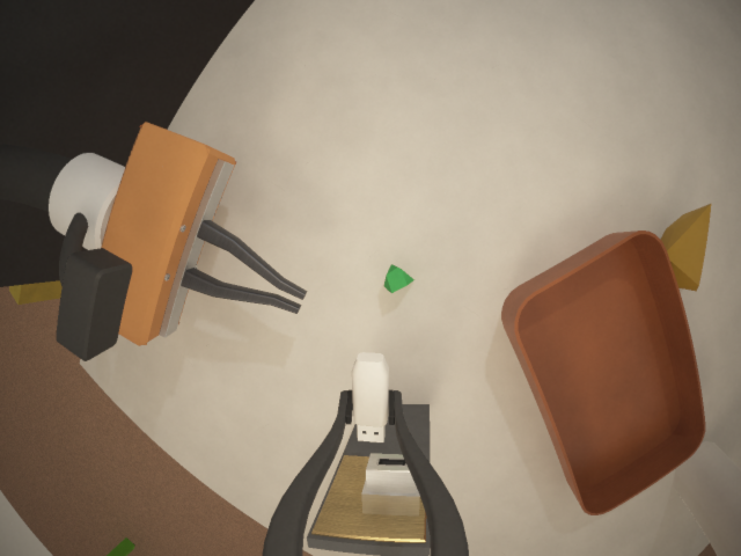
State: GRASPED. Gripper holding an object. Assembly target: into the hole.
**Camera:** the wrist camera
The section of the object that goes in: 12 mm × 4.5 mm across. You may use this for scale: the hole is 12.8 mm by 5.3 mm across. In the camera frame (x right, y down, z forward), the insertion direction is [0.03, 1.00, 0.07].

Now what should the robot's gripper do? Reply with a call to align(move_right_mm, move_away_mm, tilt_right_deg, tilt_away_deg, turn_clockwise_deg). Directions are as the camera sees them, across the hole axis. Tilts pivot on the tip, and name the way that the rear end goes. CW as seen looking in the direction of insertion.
align(9.6, -1.6, -1, 14, 0)
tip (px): (371, 438)
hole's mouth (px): (392, 462)
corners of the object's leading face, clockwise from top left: (359, 434), (384, 436), (383, 443), (357, 440)
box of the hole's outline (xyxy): [378, 458, 406, 465]
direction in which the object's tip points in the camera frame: [0.01, 0.95, 0.31]
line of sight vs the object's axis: 47°
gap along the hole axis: 12.4 mm
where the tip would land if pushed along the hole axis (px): (371, 460)
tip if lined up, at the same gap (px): (392, 439)
